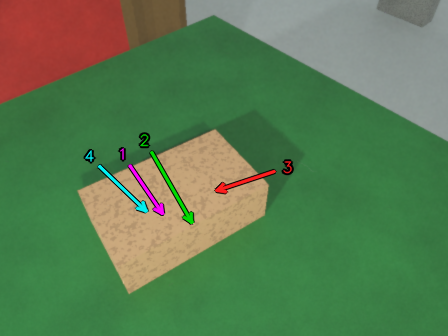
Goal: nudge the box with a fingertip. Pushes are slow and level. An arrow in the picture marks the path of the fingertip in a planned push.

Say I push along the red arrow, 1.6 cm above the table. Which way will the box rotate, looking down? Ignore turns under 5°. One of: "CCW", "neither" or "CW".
neither
